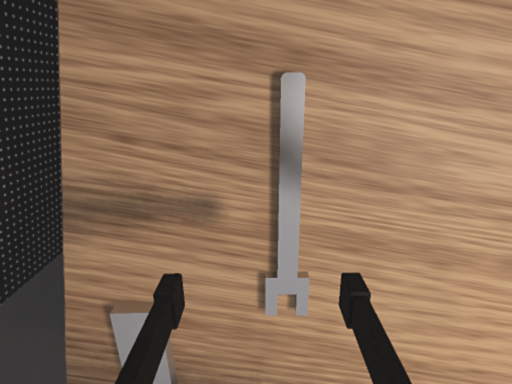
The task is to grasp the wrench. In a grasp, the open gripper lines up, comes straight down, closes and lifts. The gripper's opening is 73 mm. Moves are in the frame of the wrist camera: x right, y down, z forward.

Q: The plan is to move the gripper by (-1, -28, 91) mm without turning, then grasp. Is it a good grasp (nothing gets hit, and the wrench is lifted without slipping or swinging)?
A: Yes.
